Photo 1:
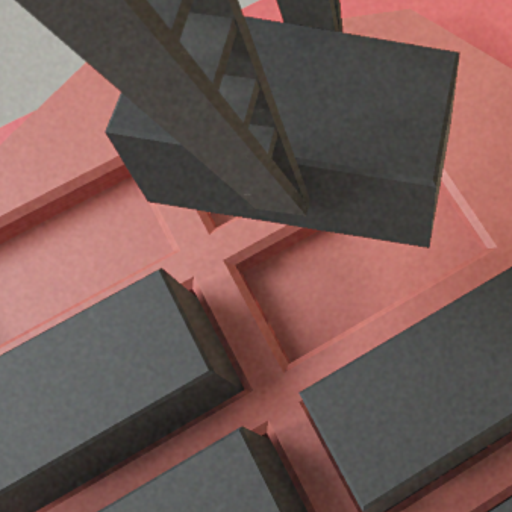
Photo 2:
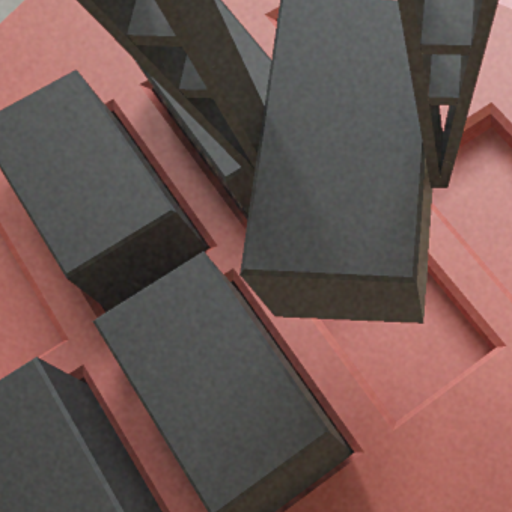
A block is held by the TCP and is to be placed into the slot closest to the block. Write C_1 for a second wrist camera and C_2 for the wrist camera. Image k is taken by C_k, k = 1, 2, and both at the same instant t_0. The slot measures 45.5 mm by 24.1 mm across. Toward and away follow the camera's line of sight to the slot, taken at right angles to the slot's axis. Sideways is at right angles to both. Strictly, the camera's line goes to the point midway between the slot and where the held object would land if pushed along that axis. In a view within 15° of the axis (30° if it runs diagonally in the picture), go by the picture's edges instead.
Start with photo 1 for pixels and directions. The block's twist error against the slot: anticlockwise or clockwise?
The twist error is clockwise.

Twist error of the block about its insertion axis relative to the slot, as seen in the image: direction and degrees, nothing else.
clockwise 40°

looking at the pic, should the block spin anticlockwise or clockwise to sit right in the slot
anticlockwise

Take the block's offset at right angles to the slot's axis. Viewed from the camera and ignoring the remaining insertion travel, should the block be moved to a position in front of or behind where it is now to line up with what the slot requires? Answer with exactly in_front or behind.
in_front

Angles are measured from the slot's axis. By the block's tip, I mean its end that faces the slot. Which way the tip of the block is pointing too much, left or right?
It points too much to the left.

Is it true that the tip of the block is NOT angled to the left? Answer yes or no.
no

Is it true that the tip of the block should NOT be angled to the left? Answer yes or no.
yes

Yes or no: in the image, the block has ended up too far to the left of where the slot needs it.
Yes
